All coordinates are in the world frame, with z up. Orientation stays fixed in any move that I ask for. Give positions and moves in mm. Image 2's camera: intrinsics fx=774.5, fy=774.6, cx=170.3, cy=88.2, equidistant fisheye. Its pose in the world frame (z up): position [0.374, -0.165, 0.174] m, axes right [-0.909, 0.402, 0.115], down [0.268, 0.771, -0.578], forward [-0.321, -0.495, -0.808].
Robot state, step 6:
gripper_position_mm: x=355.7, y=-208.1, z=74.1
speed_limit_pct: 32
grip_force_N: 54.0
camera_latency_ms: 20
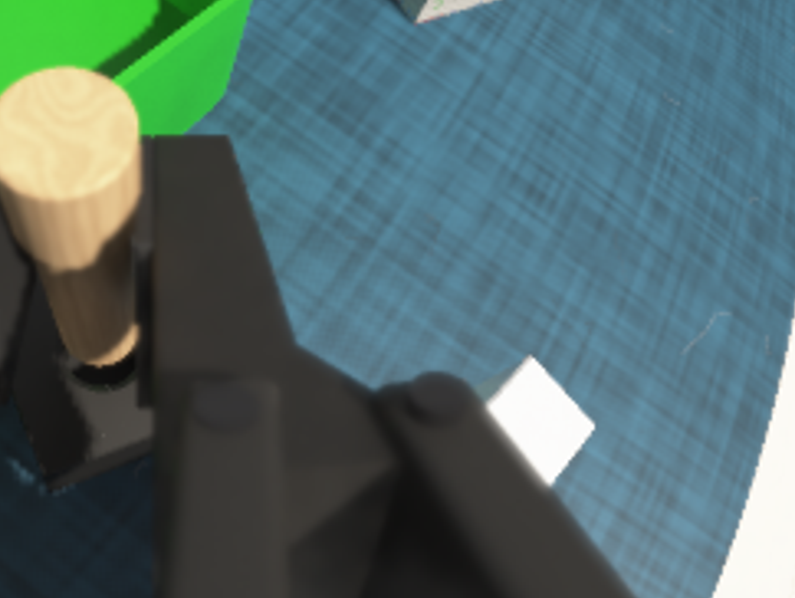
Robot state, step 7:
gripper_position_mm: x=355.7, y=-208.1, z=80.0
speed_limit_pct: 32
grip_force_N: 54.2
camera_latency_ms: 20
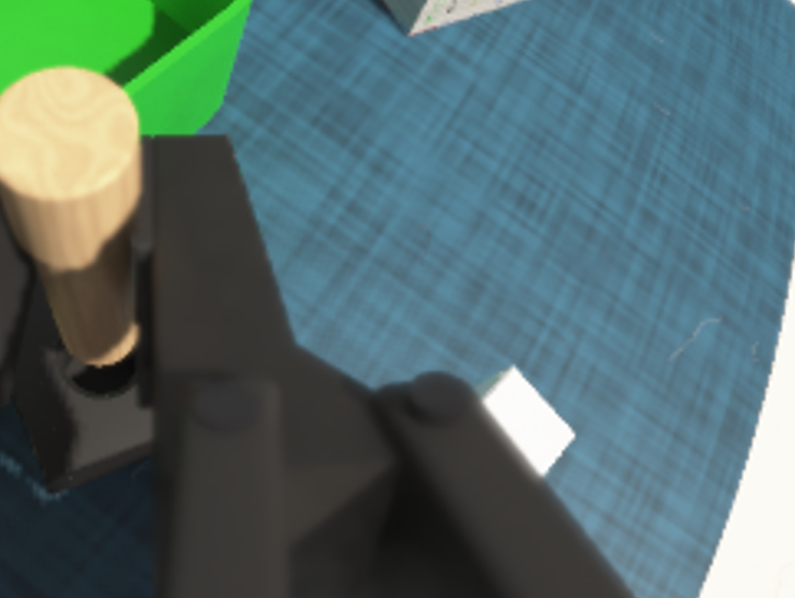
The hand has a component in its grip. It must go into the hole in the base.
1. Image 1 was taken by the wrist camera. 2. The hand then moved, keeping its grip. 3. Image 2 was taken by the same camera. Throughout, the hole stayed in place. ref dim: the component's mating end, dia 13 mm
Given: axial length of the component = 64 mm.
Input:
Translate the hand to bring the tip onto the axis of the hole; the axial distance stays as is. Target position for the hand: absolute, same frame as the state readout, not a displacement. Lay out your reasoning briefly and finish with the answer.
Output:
Now at x=355.7, y=-208.1, z=80.0
Move by x=-0.6, y=0.6, z=0.0
x: 355.7 - 0.6 = 355.1
y: -208.1 + 0.6 = -207.5
z: 80.0 + 0.0 = 80.0
Answer: x=355.1, y=-207.5, z=80.0
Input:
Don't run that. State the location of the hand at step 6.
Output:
x=355.7, y=-208.1, z=74.1
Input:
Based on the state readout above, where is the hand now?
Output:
x=355.7, y=-208.1, z=80.0
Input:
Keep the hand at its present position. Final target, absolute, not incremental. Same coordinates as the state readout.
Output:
x=355.7, y=-208.1, z=80.0
